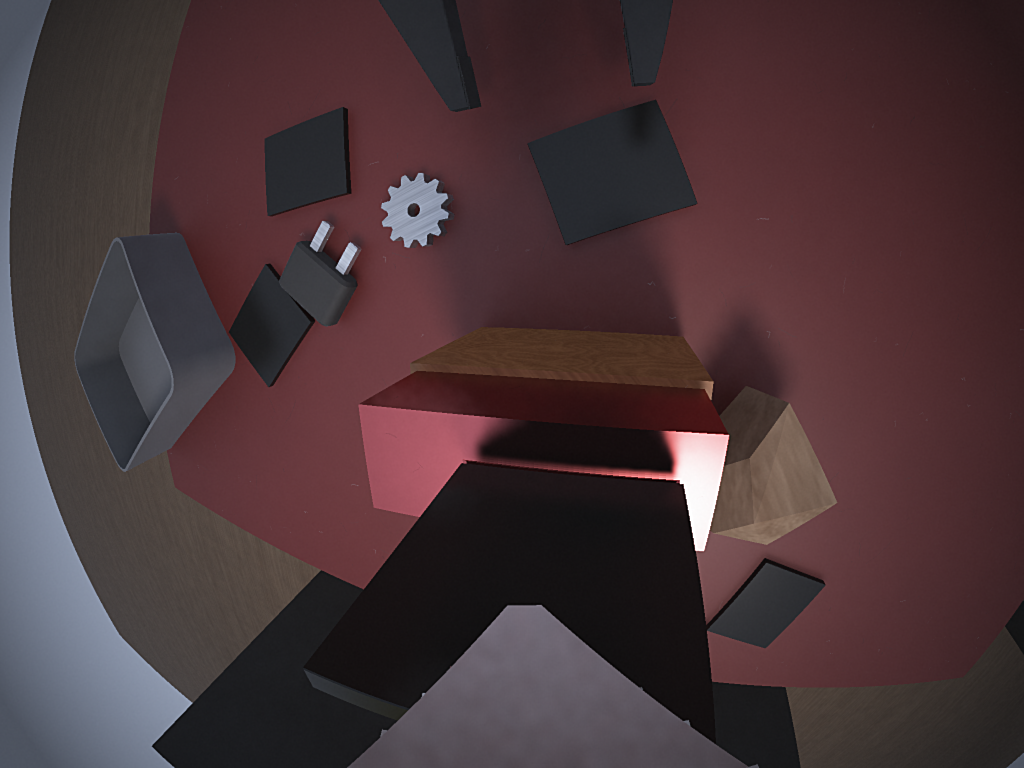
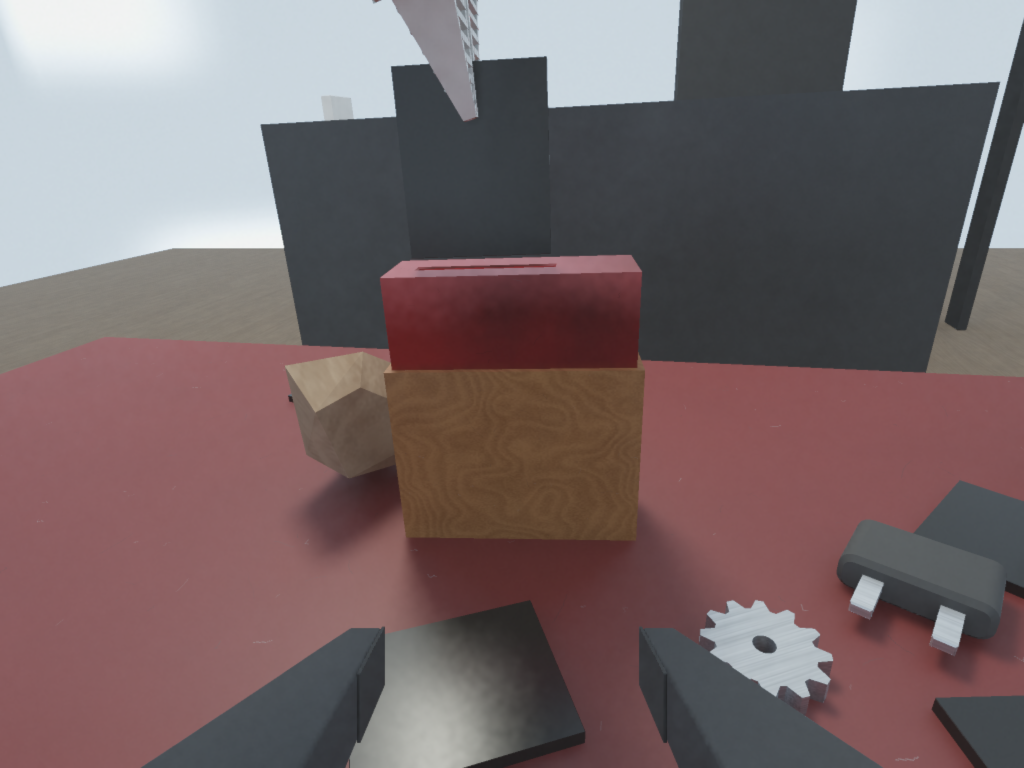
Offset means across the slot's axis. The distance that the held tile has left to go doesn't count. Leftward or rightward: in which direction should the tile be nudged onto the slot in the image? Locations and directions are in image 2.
Rightward

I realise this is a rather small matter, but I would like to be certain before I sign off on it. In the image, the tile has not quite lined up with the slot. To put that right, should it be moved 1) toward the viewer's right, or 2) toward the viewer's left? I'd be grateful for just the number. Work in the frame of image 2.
1

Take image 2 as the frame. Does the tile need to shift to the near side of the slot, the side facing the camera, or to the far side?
far

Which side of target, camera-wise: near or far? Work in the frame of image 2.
Near.

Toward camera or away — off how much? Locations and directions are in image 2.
3 mm toward the camera.
